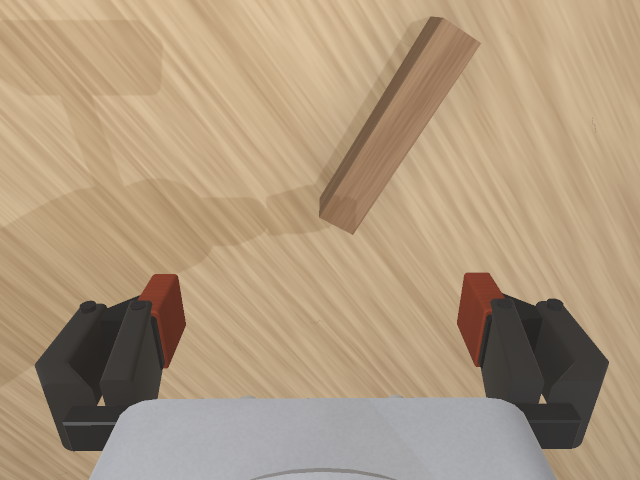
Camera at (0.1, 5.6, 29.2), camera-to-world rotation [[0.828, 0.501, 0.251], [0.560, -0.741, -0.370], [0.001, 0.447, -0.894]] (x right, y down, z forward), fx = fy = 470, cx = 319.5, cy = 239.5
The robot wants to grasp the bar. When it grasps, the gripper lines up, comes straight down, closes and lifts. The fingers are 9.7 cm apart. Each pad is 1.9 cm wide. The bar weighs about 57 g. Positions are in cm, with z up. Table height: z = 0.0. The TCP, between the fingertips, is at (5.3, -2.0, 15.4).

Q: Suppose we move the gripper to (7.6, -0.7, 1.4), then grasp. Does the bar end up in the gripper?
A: Yes

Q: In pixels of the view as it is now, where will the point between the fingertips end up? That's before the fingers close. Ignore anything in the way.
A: (362, 175)
